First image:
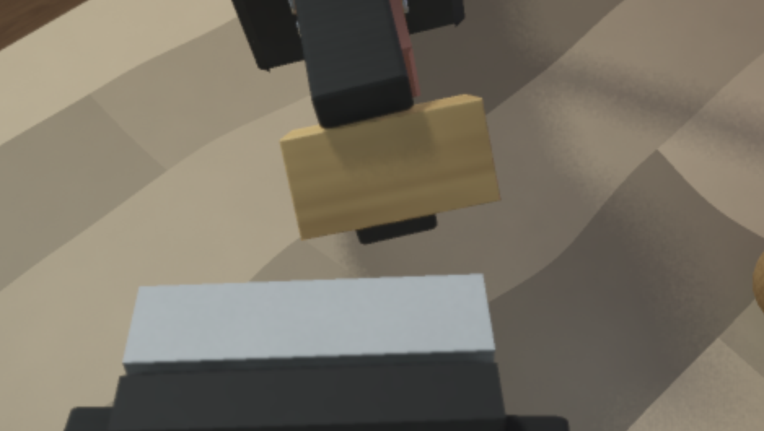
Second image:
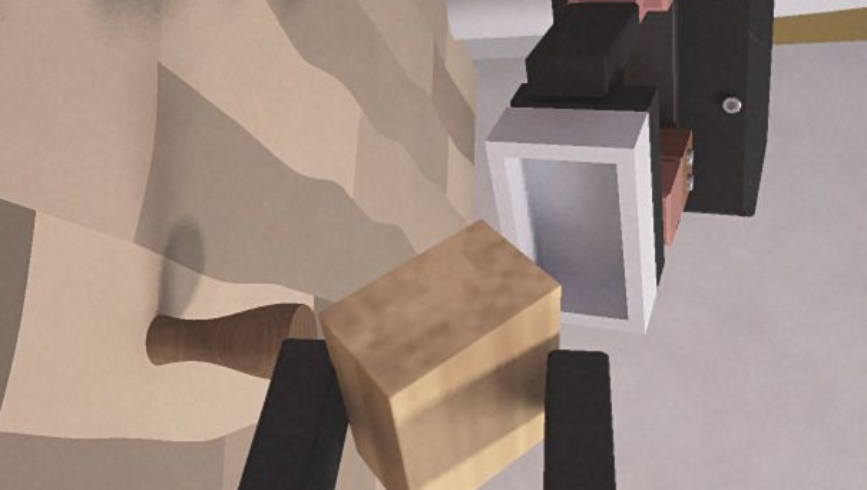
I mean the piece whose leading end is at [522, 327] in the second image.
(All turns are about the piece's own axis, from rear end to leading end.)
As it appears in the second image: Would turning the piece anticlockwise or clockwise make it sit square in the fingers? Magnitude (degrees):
clockwise, 3°

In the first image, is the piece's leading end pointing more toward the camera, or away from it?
toward

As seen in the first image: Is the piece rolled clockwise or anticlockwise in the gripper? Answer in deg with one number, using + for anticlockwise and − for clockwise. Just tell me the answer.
-3

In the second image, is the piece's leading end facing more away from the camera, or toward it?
away

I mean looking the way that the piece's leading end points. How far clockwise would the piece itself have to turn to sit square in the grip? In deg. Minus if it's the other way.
3
